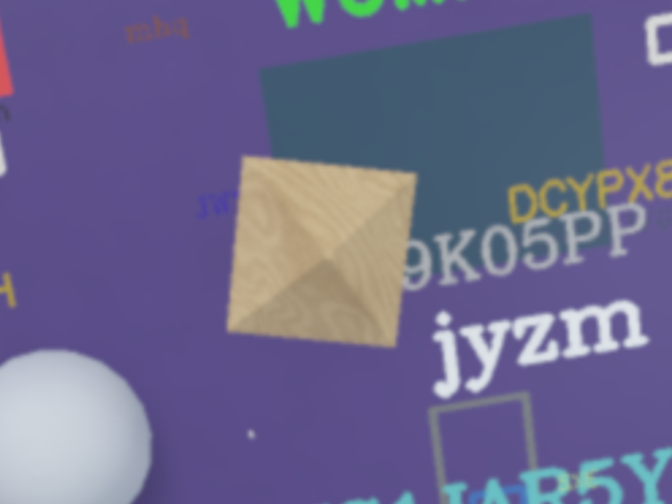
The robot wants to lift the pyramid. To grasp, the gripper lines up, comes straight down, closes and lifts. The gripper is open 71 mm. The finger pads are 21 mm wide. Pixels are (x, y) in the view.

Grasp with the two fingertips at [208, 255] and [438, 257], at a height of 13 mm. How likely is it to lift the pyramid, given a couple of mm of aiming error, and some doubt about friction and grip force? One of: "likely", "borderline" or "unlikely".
unlikely
